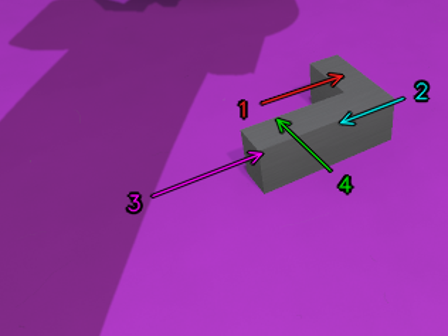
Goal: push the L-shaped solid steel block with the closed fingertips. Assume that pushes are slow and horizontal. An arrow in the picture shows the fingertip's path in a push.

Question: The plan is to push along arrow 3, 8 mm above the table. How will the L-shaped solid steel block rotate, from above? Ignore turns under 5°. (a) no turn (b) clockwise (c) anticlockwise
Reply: a
